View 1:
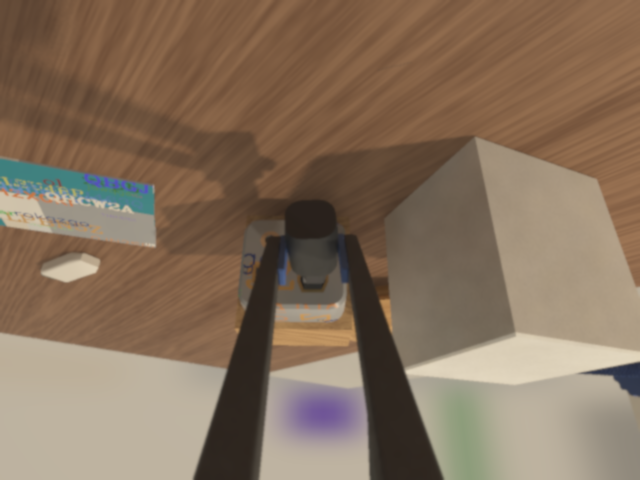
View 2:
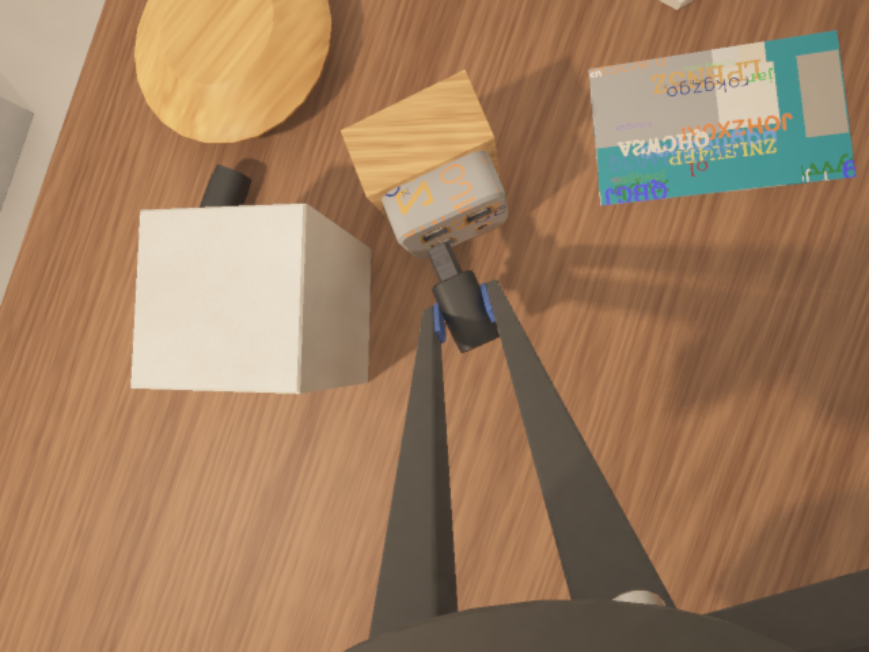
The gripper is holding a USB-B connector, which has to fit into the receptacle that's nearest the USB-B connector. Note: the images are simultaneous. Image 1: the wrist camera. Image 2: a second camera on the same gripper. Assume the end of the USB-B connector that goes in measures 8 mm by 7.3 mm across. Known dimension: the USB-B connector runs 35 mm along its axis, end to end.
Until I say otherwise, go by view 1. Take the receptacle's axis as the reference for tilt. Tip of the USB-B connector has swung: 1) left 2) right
2
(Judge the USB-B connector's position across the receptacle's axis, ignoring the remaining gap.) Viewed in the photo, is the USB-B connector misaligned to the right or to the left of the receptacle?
Right
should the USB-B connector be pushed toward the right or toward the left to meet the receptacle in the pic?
toward the left
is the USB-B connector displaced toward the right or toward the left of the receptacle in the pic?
toward the right
